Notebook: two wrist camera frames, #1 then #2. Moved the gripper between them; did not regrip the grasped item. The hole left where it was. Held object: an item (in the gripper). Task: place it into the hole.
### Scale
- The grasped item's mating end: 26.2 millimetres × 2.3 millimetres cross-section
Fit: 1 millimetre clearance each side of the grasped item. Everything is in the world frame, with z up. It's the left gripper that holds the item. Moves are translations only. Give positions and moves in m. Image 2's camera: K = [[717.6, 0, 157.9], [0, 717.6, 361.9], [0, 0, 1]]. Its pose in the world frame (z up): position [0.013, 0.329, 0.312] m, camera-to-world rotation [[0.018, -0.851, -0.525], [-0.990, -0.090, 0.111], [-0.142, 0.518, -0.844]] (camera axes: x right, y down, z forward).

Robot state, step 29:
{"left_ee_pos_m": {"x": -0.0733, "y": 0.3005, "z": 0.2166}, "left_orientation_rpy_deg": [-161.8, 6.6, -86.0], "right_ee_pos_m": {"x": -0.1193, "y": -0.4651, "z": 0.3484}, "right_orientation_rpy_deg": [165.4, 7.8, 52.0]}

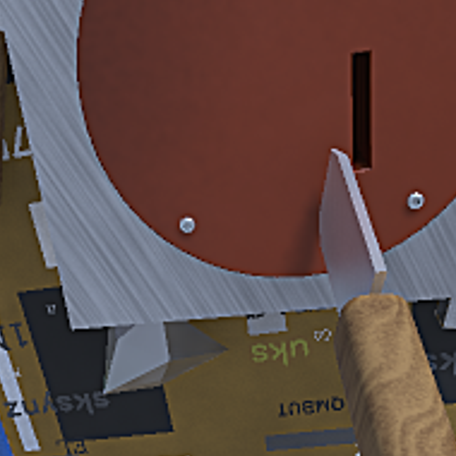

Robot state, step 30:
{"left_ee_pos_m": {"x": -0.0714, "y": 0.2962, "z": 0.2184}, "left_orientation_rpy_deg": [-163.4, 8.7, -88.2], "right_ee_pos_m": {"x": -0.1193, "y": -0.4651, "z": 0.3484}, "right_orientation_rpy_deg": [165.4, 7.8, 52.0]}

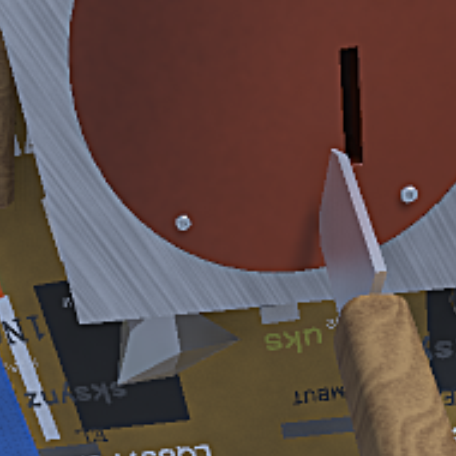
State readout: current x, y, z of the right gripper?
{"x": -0.1193, "y": -0.4651, "z": 0.3484}
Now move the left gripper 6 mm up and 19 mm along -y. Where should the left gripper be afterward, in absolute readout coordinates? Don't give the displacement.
{"x": -0.0714, "y": 0.2772, "z": 0.2244}
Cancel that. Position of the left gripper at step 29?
{"x": -0.0733, "y": 0.3005, "z": 0.2166}
